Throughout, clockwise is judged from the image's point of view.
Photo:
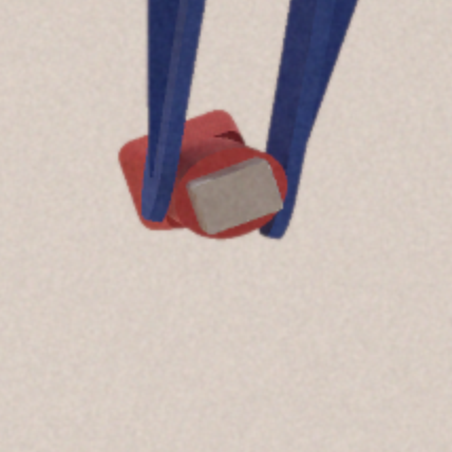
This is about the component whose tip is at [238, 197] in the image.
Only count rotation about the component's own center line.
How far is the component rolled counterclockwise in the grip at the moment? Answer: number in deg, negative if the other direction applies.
28
